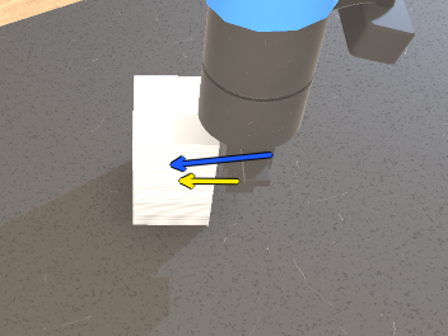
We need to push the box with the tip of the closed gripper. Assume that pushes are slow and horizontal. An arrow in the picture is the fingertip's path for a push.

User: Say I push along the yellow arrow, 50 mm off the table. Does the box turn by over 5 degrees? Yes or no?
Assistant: Yes
